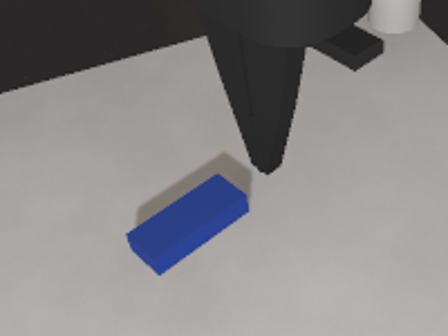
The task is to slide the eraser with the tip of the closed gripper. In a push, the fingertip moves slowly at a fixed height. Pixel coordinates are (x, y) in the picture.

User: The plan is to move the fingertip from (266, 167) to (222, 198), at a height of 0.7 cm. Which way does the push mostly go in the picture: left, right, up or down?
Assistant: left

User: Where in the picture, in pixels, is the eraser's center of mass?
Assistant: (189, 222)

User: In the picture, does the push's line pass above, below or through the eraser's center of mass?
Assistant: Through it

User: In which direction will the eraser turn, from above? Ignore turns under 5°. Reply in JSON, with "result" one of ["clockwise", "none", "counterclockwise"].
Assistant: {"result": "none"}
